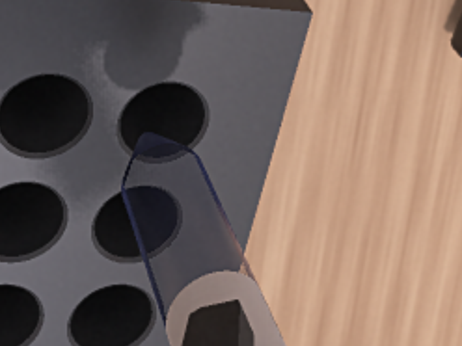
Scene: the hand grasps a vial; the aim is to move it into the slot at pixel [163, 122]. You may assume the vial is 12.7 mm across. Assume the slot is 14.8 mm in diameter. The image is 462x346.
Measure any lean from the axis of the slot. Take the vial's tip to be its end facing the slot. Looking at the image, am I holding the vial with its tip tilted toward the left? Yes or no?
Yes
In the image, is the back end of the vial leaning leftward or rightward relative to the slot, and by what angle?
Rightward, 2°
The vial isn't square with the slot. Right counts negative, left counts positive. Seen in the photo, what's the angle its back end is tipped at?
-2°
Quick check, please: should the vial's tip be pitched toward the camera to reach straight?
Yes
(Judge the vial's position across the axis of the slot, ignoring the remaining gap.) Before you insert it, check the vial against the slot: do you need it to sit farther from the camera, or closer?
Farther
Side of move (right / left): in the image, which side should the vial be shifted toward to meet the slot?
Right
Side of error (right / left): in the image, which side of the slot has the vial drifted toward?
Left
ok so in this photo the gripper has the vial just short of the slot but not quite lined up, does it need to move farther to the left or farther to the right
farther to the right
